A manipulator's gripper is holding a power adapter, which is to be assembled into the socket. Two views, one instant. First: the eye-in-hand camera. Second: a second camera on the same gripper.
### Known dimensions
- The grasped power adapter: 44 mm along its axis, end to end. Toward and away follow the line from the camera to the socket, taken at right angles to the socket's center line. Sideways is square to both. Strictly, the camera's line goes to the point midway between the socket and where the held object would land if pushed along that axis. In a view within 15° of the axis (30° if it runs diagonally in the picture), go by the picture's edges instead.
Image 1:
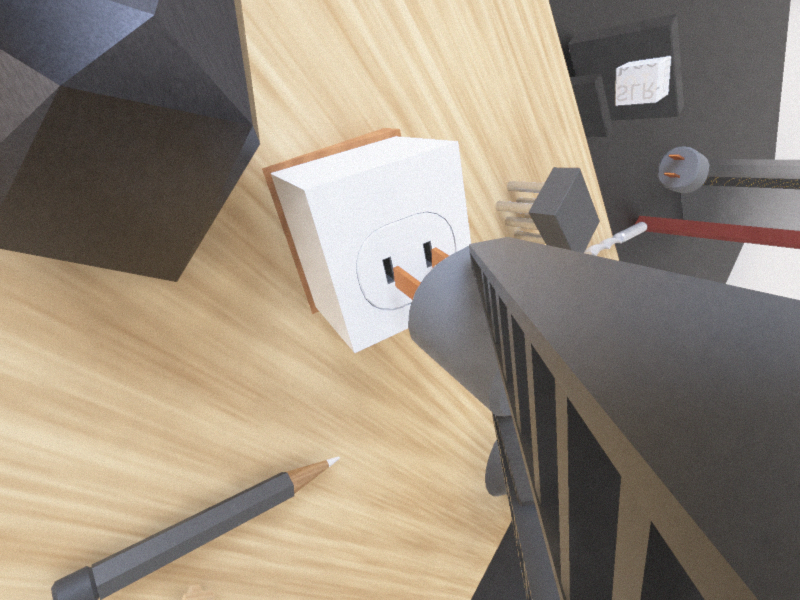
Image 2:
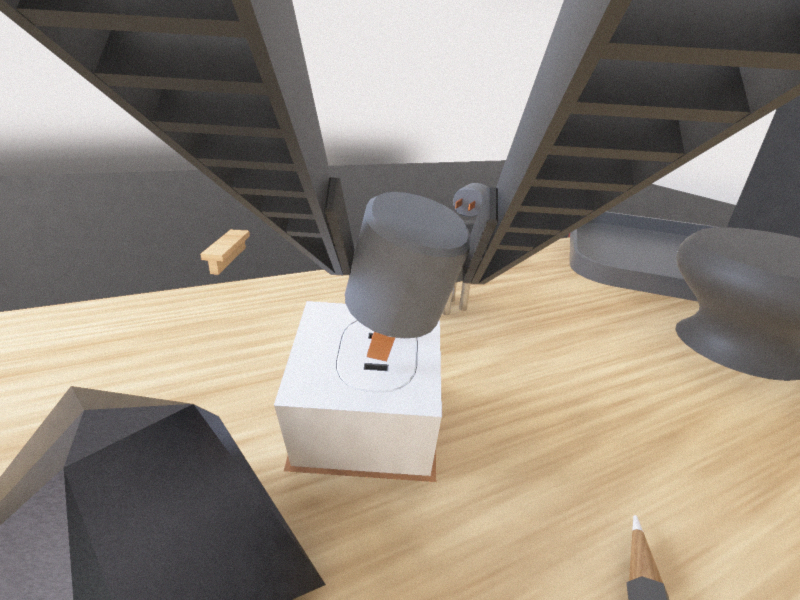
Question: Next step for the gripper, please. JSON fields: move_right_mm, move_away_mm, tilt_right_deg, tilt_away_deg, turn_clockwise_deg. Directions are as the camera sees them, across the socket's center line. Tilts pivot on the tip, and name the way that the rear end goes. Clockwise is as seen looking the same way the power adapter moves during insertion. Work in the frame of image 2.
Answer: {"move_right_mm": 0.0, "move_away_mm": 0.2, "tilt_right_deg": -14, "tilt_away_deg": -6, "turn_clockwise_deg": 0}
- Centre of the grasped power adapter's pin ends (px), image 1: (414, 266)
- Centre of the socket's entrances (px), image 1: (409, 262)
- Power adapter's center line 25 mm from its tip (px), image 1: (481, 313)
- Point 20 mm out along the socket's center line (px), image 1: (449, 285)
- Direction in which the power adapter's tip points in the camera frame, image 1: [-0.59, -0.49, 0.64]
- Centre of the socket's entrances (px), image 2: (378, 351)
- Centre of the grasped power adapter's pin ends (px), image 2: (378, 344)
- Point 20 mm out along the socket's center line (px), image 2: (378, 304)
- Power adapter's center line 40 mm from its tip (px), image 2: (415, 232)
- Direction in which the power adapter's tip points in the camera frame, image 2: [-0.27, 0.77, 0.57]
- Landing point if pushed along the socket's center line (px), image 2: (378, 351)
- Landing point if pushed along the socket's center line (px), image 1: (408, 262)
